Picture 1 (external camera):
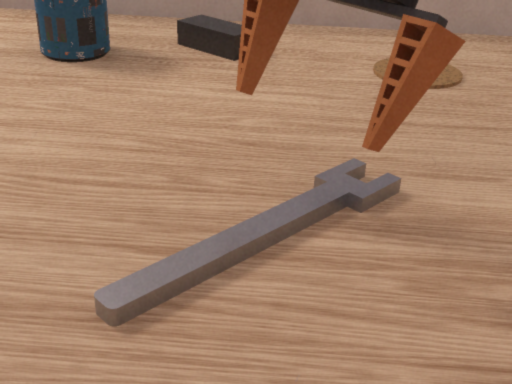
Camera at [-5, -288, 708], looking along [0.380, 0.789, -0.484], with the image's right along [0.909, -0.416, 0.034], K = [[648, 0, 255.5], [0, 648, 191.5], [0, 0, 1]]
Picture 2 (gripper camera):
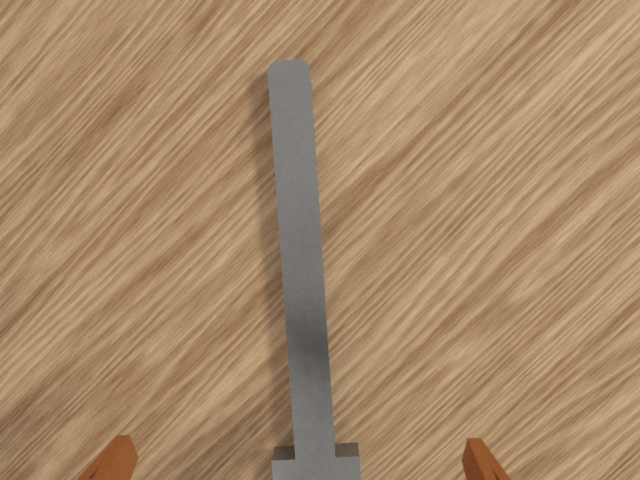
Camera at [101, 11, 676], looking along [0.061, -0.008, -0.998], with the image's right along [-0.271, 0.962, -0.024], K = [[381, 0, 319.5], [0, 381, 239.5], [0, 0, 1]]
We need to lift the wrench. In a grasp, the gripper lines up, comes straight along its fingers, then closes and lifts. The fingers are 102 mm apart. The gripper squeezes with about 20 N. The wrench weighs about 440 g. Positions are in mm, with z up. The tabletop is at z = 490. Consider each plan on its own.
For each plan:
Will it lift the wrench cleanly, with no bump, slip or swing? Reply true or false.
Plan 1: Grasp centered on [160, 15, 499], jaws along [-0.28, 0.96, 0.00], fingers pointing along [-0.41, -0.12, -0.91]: true
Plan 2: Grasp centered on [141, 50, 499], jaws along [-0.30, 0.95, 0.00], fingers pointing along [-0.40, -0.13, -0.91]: true
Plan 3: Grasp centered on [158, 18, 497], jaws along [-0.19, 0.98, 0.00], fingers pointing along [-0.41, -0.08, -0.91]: true
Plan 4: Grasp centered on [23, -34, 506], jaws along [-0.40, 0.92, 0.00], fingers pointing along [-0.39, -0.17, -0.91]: false
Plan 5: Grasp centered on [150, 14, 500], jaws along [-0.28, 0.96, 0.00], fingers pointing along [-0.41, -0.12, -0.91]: true
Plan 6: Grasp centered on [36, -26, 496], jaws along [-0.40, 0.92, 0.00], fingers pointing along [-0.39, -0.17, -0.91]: false
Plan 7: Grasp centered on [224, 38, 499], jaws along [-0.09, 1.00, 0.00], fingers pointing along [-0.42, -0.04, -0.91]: false
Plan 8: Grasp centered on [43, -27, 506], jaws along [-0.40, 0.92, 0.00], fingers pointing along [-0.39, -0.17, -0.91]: false
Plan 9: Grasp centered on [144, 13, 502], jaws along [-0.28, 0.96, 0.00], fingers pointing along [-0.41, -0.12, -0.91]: true
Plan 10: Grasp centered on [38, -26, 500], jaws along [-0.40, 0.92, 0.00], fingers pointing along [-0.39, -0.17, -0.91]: false
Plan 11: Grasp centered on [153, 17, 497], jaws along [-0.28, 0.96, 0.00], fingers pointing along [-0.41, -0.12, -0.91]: true
